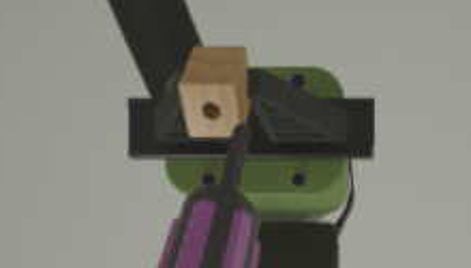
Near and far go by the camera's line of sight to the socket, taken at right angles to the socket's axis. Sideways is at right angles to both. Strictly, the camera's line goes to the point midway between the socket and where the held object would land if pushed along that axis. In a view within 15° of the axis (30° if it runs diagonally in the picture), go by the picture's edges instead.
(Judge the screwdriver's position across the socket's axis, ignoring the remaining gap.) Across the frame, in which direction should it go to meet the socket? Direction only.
left
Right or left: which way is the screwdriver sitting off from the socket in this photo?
right
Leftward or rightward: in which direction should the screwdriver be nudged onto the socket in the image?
Leftward
